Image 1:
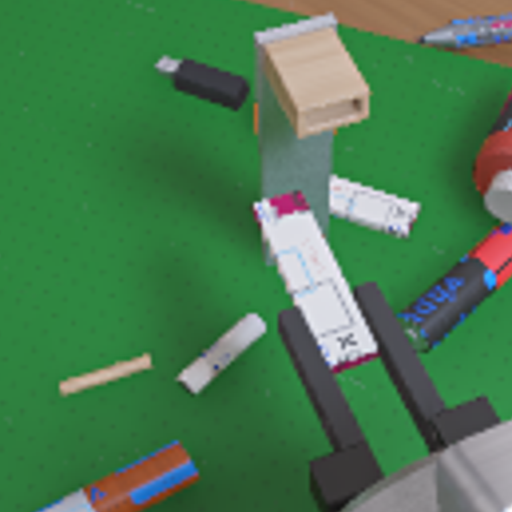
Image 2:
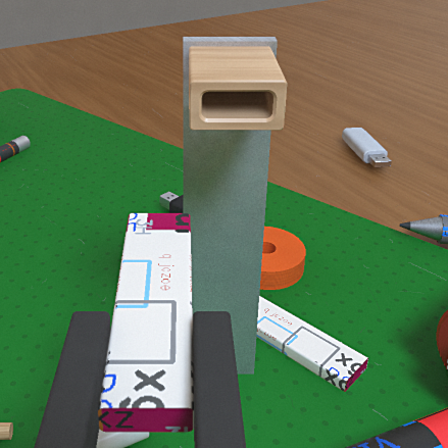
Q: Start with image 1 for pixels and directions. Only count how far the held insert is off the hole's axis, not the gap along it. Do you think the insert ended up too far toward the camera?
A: No
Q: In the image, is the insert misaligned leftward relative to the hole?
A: Yes
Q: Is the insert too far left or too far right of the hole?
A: left
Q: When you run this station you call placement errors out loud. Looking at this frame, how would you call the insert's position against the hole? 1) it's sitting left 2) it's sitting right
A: 1
